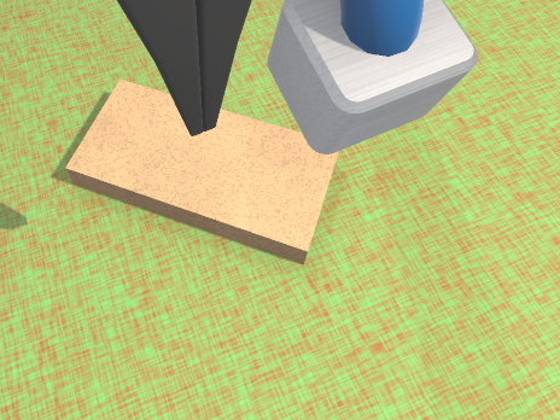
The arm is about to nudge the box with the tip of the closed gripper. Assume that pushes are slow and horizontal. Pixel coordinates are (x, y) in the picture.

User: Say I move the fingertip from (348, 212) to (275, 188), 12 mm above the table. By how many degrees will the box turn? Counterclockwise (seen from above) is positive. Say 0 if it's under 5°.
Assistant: 0
